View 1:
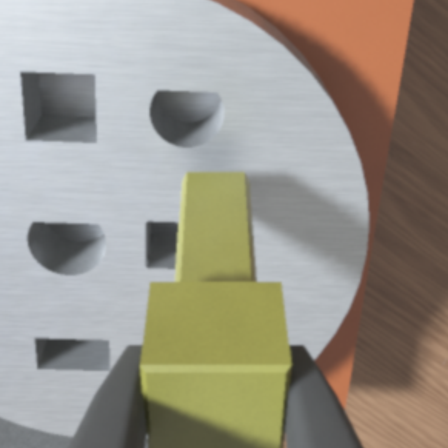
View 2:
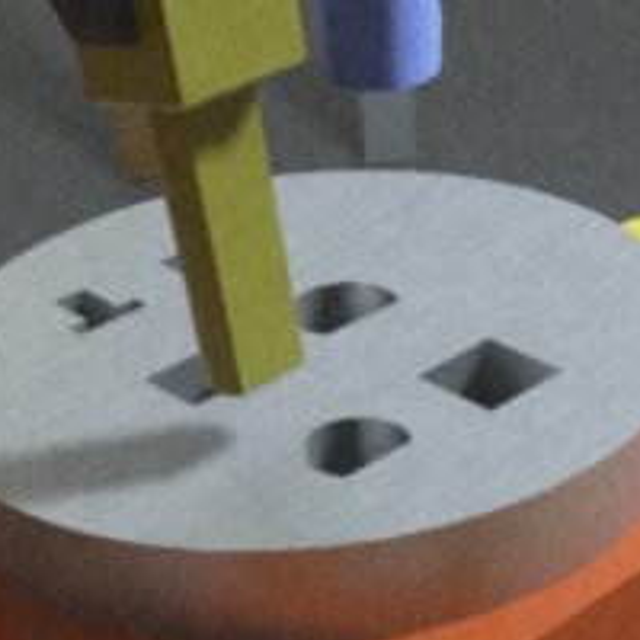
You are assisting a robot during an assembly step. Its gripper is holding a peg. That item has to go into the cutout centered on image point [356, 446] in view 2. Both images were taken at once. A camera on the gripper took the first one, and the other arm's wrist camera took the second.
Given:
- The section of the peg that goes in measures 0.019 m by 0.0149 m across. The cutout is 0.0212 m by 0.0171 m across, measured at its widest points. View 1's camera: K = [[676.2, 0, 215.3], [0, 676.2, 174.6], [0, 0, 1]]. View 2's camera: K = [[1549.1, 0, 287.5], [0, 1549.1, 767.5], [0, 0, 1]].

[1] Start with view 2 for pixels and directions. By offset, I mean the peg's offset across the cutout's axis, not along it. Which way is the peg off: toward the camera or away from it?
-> Away from the camera, 8 mm.
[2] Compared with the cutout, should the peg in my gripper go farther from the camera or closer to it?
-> It should go closer to the camera.
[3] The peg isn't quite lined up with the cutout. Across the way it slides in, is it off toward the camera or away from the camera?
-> away
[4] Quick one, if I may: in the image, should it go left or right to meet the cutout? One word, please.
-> right
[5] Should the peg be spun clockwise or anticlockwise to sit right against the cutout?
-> clockwise
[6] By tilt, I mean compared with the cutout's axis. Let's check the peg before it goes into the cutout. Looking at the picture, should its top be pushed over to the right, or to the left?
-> Right
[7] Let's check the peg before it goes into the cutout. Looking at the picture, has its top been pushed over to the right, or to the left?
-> Left
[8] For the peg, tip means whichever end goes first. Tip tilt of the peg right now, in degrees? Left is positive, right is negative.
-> -5°
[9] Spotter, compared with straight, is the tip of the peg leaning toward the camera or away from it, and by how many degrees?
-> Toward the camera, 7°
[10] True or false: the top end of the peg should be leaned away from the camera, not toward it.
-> False
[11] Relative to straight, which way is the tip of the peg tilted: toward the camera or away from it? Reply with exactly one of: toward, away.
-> toward
